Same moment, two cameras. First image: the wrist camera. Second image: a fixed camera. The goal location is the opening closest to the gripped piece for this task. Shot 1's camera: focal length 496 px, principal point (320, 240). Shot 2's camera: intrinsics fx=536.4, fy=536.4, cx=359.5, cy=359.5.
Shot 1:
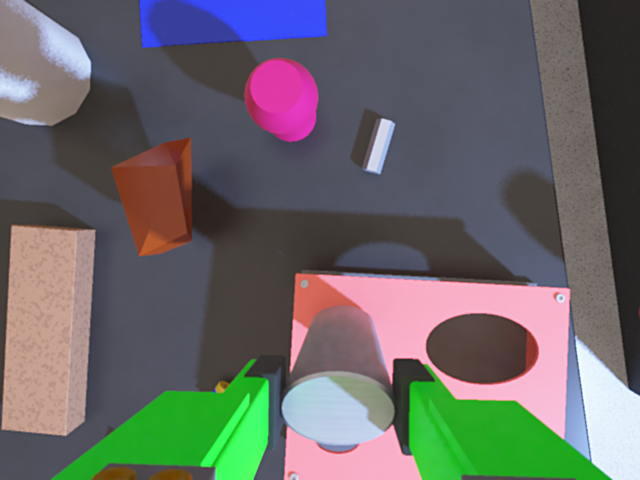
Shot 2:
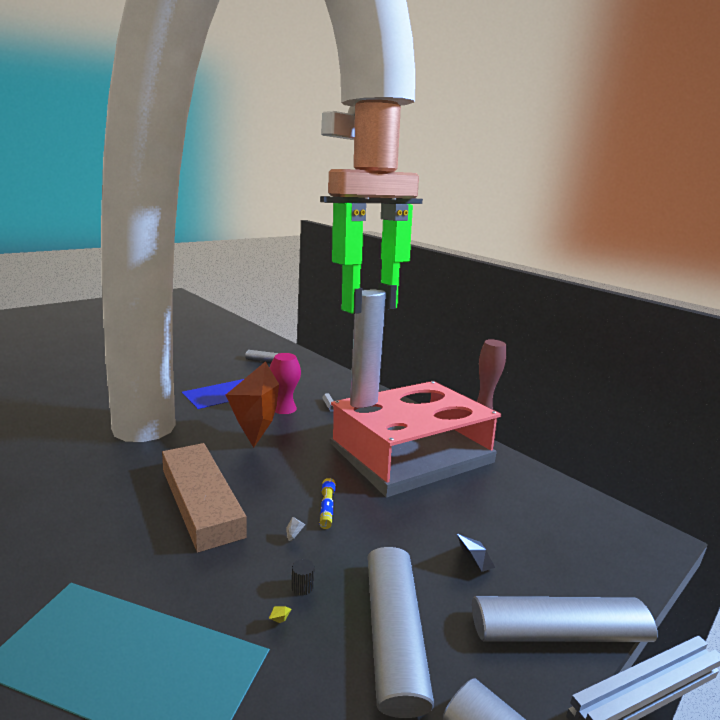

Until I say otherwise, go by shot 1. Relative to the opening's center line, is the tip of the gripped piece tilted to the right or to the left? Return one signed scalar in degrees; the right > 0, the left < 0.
0.9
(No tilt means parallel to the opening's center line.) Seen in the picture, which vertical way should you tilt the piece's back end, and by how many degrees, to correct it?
Up, 3.2°
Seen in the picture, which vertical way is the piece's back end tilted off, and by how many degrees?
Down, 3.2°
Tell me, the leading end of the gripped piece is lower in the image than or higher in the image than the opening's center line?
higher
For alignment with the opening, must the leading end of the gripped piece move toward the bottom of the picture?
yes
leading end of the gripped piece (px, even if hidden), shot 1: (342, 325)
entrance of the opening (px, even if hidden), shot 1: (342, 340)
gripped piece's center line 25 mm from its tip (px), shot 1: (342, 334)
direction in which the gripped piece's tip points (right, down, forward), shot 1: [0.06, -0.02, 1.00]
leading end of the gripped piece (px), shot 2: (364, 403)
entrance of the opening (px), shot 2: (368, 408)
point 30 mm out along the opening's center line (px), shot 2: (369, 384)
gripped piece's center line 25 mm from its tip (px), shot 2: (365, 383)
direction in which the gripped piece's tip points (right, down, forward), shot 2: [-0.05, 0.93, 0.36]
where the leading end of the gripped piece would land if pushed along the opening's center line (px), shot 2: (363, 405)
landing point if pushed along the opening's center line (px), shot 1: (342, 324)
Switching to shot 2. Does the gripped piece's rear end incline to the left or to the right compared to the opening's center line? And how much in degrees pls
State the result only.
1.1 degrees right
